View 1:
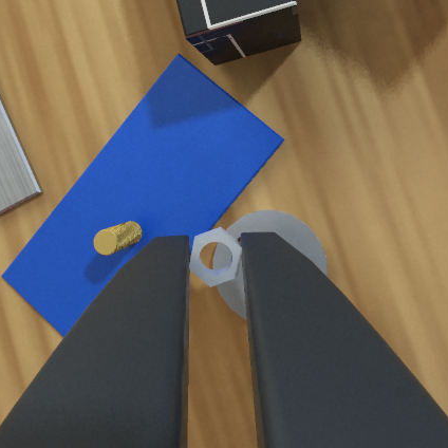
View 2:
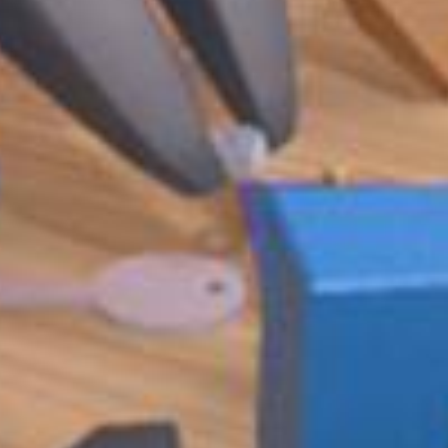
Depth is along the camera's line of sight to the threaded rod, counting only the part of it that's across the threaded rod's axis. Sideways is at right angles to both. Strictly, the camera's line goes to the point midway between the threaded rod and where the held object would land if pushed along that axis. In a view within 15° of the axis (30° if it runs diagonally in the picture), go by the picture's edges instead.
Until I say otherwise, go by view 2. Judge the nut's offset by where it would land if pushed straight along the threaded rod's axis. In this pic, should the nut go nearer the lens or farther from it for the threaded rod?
Farther
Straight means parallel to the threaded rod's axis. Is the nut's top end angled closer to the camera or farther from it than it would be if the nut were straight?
It's angled closer to the camera.
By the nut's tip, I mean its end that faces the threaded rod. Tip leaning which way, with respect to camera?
Away from the camera.
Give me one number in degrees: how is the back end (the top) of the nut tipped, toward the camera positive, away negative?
+8°
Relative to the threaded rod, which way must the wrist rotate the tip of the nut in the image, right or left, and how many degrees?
Left, 8 degrees
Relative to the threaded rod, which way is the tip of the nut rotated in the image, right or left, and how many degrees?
Right, 8 degrees
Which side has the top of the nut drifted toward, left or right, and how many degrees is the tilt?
Left, 8°
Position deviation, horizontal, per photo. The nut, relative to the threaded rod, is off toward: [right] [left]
Left
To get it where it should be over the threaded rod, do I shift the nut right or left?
right
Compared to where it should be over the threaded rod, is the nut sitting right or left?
left
